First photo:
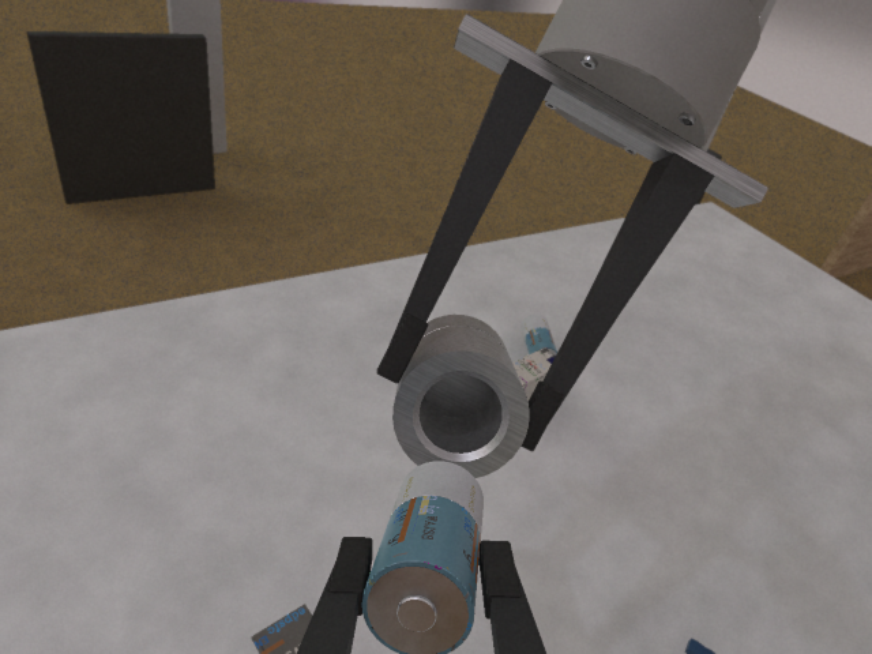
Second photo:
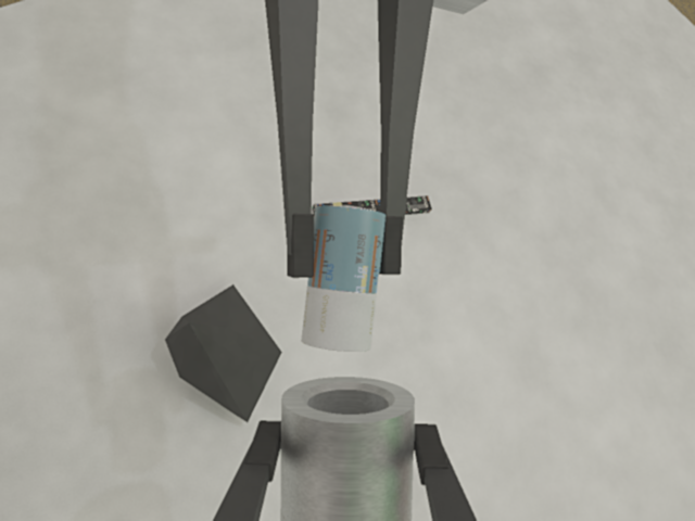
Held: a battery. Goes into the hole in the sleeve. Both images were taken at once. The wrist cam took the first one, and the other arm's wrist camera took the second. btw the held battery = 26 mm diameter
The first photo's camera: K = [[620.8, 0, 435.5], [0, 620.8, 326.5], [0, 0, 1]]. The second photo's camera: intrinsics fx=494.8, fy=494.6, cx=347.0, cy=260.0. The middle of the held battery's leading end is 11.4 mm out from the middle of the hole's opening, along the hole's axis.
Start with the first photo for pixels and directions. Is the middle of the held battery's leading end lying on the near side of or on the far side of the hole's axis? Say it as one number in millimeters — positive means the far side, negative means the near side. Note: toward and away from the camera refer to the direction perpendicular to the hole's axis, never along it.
21.9
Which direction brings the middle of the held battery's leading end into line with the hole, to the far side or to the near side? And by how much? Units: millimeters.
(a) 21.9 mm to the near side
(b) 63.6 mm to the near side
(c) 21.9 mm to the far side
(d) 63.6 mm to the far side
a
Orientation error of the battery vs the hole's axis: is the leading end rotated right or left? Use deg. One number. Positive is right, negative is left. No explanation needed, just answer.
6.8
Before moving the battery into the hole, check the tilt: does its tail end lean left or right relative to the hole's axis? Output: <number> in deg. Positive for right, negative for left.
-6.8
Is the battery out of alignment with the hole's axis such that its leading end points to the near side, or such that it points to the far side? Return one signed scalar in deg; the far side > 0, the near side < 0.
-1.1
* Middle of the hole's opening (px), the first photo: [461, 417]
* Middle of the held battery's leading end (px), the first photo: [441, 499]
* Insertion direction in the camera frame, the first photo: [0.00, -0.22, 0.98]
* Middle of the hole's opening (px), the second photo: [348, 396]
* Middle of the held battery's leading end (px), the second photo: [335, 345]
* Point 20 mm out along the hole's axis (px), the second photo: [349, 336]
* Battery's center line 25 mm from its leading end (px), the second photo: [343, 277]
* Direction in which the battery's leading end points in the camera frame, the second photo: [-0.11, 0.99, -0.01]
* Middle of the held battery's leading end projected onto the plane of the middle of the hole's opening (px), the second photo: [335, 375]
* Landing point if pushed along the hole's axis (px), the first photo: [441, 482]
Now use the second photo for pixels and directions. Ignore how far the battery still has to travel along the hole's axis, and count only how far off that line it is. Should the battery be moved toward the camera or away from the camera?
toward the camera
